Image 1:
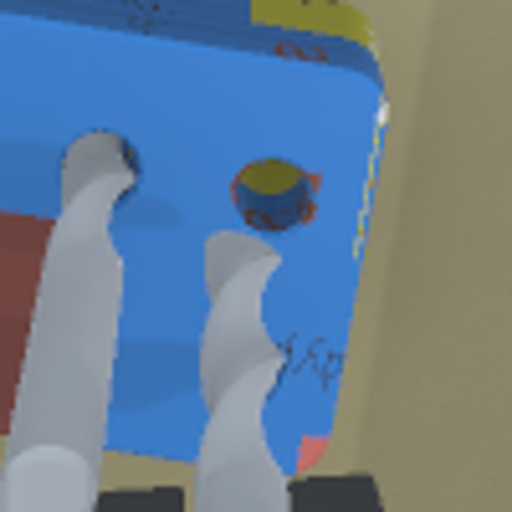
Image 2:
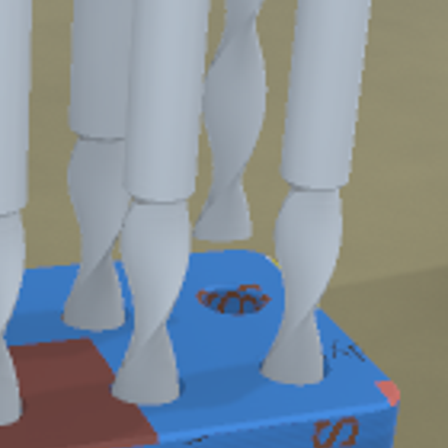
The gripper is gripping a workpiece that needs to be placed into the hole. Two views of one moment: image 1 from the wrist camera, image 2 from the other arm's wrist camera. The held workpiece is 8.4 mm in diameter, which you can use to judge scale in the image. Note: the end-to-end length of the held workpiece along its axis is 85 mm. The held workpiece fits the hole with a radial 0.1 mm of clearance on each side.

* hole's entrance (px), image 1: [271, 198]
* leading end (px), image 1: [242, 250]
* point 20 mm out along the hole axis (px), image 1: [274, 283]
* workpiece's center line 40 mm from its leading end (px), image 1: [242, 457]
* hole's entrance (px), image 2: [232, 298]
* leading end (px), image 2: [221, 235]
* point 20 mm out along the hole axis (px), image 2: [244, 164]
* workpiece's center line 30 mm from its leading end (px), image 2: [240, 17]
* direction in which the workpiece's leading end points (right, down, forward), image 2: [-0.11, 0.88, 0.46]
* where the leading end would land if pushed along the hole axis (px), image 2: [215, 305]
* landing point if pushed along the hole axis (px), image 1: [242, 207]

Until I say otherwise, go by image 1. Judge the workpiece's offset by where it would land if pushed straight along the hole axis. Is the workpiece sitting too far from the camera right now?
Yes

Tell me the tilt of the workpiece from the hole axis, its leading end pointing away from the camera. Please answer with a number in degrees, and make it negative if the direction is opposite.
0

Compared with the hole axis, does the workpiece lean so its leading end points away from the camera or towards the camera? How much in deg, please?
0 deg

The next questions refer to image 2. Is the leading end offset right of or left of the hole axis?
left

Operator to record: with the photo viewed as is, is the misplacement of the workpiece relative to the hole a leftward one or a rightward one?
Leftward
